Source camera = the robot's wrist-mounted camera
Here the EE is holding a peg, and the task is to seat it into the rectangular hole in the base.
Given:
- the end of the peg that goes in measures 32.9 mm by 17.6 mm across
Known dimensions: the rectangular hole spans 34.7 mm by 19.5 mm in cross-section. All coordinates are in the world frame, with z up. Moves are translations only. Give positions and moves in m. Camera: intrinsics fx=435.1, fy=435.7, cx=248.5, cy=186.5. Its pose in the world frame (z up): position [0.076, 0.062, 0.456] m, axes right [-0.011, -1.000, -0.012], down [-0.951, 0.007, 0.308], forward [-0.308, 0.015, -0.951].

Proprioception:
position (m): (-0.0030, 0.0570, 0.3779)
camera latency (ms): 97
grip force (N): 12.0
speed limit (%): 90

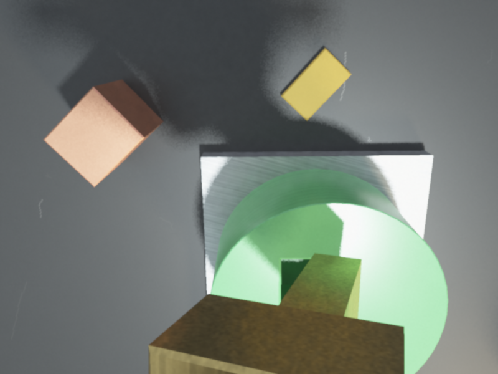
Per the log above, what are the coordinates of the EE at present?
(-0.0030, 0.0570, 0.3779)

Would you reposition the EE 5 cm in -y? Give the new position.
(-0.0030, 0.0070, 0.3779)

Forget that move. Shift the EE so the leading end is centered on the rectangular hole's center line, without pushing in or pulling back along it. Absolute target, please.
(-0.0135, 0.0672, 0.3779)

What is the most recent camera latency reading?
97 ms
